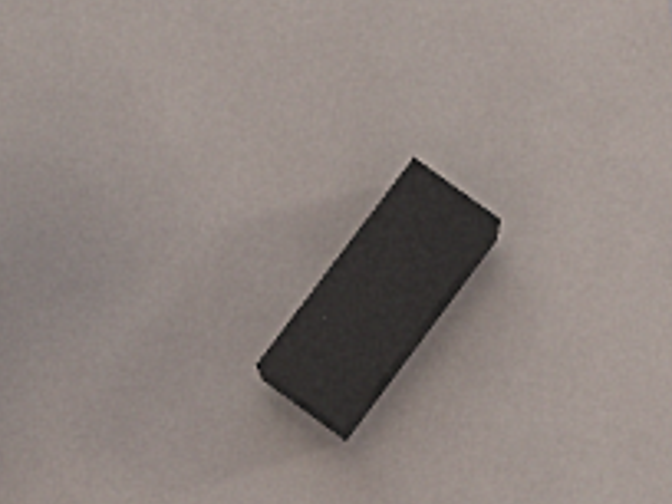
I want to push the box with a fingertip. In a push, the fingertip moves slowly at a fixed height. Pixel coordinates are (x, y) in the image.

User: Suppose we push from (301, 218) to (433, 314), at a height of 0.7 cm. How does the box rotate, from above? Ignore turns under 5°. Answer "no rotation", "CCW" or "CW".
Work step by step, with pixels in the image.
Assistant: In the image, it goes mostly right.
The center of mass is at (379, 301).
The push's line passes above the center of mass.
Pushing right, above the center of mass, turns it clockwise.
Answer: CW
